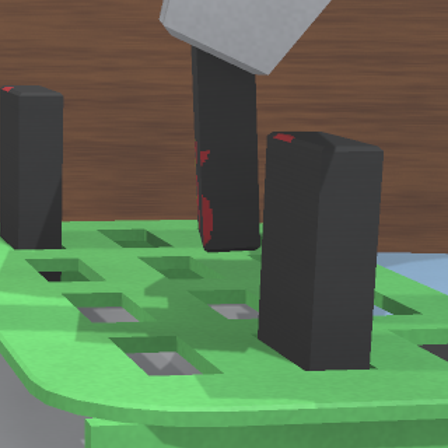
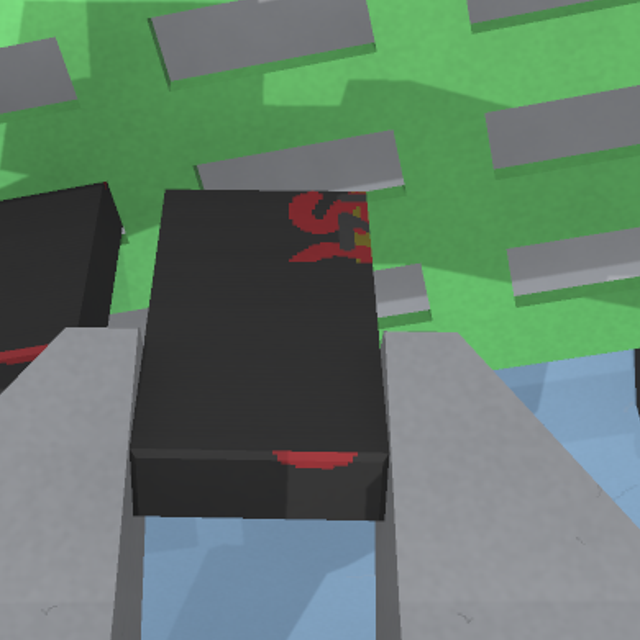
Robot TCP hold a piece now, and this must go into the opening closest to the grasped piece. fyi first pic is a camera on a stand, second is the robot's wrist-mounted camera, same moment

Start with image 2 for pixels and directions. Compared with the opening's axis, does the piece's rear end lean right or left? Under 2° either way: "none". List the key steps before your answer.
Tip at [265, 217]
30 mm back along its center line: [260, 435]
If it were straight, that would be at [260, 456]
The difference has a component of 0.6 px left
At about 13.33 px/mm, that's 0.6 / 13.33 = 0.0 mm
Its rear end leans asin(0.0 / 30) = 0° that way
So: none
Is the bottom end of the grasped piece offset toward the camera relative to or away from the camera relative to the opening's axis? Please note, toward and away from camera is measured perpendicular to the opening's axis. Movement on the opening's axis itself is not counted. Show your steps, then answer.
Image 2: tip at [265, 217], opening at [300, 180]
Image 1: tip at [227, 240], opening at [237, 303]
Let g be the gap along the axis, d the offset away from image 2's camera, and s the offset to the right in image 2
s ≈ -3.3 mm
In image 2 it looks 3.4 mm out along the axis: 0.58 g + 0.81 d + 0.02 s = 3.4
In image 1 it looks 7.6 mm out along the axis: 0.98 g + 0.01 d + 0.18 s = 7.6
Solving: g = 8.4 mm, d = -1.7 mm
So: Toward
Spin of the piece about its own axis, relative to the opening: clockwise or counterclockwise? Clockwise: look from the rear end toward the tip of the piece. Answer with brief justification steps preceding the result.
Across its tip, its midline runs from [171, 216] to [359, 219]
Matched to the opening, that would run from [174, 234] to [357, 201]
So it's rolled about 13° clockwise
So: Clockwise
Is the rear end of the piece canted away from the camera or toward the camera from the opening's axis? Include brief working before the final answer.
If it were straight, the piece would be seen about 37° from end-on
It's seen about 33° from end-on
Its rear end leans 37 - 33 = 4° toward the camera, so its tip points away from the camera
So: Toward
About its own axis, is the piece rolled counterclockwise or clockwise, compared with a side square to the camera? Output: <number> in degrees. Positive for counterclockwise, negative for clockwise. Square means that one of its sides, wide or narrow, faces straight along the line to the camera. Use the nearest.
1
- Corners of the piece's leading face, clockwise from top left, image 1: [201, 231], [246, 229], [256, 250], [207, 252]
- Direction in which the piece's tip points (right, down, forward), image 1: [0.06, 0.96, 0.28]
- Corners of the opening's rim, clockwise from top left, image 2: [192, 165], [393, 129], [406, 195], [212, 229]
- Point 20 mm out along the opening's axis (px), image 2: [302, 314]
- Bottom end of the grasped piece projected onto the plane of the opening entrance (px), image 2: [266, 166]
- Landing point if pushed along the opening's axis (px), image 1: [225, 308]
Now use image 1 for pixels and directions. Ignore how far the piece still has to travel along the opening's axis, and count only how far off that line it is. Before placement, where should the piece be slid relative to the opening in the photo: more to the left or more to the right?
It should be slid more to the right.
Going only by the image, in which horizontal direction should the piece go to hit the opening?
Rightward
